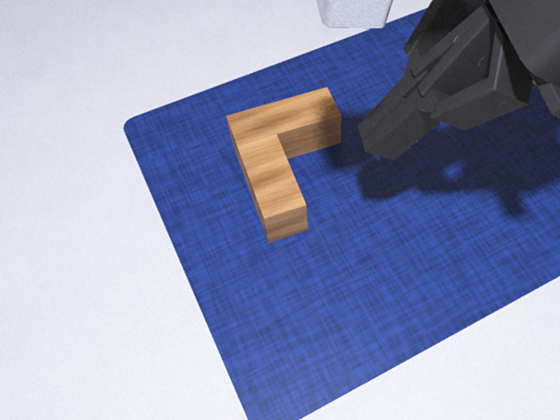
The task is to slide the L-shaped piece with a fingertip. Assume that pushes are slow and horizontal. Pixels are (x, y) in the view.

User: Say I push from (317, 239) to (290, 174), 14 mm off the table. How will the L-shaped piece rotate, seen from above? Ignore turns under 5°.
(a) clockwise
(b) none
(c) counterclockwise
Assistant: b
